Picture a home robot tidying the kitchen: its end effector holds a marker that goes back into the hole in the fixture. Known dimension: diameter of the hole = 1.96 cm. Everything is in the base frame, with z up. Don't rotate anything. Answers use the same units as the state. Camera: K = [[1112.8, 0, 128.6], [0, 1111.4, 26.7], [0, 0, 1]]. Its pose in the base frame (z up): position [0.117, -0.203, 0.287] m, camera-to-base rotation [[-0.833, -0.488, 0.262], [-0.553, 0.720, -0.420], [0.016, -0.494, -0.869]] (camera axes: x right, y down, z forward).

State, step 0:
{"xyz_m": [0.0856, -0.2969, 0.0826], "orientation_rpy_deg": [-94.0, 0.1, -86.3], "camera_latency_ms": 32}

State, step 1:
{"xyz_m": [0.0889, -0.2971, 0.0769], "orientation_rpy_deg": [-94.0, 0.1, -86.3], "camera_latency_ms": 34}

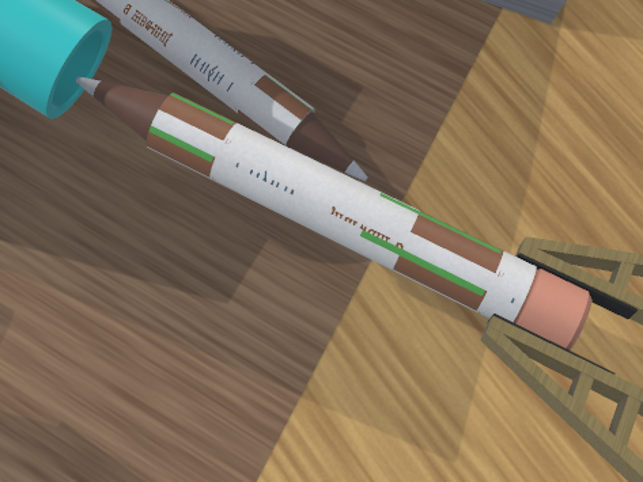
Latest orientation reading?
[-94.0, 0.1, -86.3]
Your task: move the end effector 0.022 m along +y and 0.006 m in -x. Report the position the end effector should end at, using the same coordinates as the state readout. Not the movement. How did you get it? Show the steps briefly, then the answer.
Now at [0.0889, -0.2971, 0.0769]
Move by [-0.0060, 0.0220, 0.0000]
x: 0.0889 - 0.0060 = 0.0829
y: -0.2971 + 0.0220 = -0.2751
z: 0.0769 + 0.0000 = 0.0769
Answer: [0.0829, -0.2751, 0.0769]
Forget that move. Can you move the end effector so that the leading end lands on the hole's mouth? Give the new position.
[0.0901, -0.2997, 0.0762]
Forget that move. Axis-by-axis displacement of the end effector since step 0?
[0.0033, -0.0002, -0.0057]
